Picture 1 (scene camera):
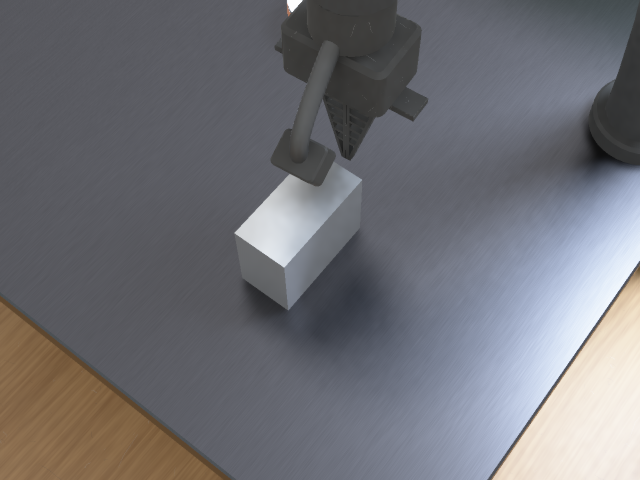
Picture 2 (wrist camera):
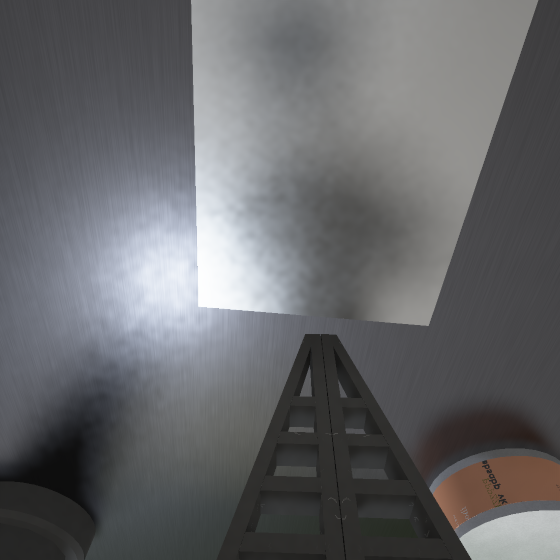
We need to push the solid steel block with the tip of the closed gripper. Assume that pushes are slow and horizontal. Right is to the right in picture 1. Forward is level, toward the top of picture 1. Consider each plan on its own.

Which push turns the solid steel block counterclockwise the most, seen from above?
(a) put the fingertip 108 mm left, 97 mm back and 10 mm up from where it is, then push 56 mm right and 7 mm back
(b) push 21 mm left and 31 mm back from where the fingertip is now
(a)

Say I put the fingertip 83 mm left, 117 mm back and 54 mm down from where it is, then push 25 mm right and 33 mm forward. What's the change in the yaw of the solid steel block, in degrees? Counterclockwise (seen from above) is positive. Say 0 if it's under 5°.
0

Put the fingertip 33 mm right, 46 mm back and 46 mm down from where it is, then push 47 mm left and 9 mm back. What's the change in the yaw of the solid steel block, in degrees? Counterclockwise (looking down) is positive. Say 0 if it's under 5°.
25

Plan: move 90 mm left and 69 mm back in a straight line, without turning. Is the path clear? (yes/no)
no

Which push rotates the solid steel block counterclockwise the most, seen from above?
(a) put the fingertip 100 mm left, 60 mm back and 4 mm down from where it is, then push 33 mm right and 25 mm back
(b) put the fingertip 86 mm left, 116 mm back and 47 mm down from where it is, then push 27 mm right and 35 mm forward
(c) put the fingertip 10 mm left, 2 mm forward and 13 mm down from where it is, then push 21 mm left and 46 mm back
(a)

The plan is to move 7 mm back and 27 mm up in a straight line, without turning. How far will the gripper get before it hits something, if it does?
All the way

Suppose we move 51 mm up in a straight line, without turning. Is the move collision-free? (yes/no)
yes
